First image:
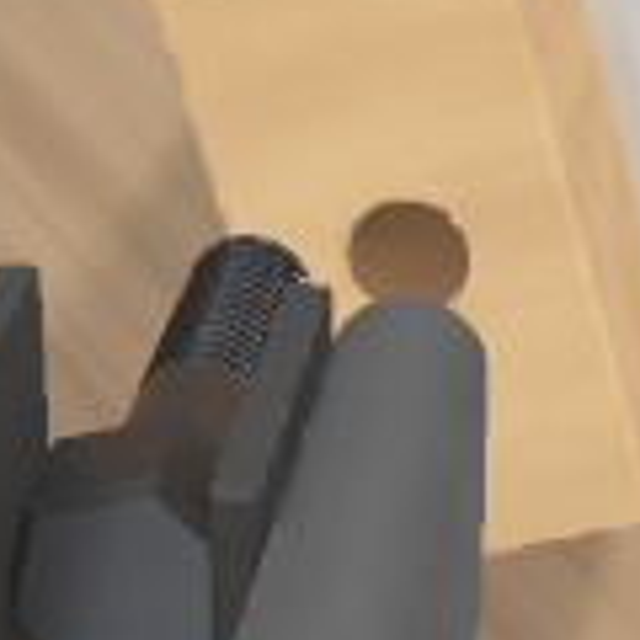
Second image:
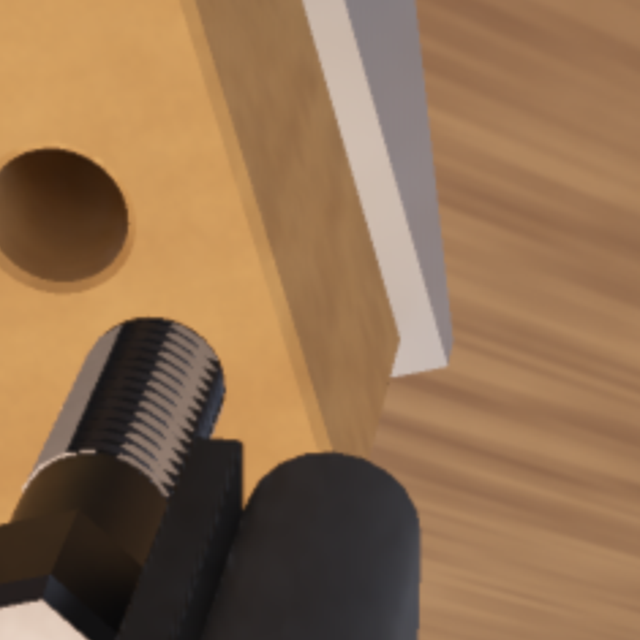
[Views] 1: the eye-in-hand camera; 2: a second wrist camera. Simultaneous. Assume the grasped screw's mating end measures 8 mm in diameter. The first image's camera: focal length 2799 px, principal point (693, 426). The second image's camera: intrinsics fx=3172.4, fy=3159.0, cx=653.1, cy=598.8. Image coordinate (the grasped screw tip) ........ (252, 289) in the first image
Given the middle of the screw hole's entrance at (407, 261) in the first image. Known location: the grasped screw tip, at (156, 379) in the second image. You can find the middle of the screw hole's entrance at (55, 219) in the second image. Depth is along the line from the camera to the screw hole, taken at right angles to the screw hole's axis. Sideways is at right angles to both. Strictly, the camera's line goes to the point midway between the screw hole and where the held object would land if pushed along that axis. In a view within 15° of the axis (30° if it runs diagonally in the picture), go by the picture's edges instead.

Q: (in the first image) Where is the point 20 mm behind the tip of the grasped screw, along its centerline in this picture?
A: (192, 438)
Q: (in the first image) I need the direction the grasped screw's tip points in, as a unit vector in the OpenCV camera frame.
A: [0.03, -0.47, 0.88]
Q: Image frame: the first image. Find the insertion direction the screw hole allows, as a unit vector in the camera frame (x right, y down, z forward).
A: [0.03, -0.47, 0.88]
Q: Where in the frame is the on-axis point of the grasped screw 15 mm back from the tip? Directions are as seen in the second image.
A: (106, 498)
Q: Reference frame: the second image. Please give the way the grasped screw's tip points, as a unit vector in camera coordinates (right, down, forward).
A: [0.03, -0.47, 0.88]
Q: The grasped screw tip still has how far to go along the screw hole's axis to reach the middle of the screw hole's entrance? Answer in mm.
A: 13.6 mm
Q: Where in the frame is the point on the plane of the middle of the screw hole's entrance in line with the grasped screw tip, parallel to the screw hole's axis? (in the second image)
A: (195, 286)
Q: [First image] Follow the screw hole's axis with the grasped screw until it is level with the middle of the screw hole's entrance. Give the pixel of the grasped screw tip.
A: (287, 203)
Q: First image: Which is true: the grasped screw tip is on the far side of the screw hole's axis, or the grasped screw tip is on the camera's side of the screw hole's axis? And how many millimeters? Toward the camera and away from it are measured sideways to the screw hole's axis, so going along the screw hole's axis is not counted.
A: 1.1 mm to the camera's side
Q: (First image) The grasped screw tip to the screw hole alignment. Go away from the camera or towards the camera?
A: away
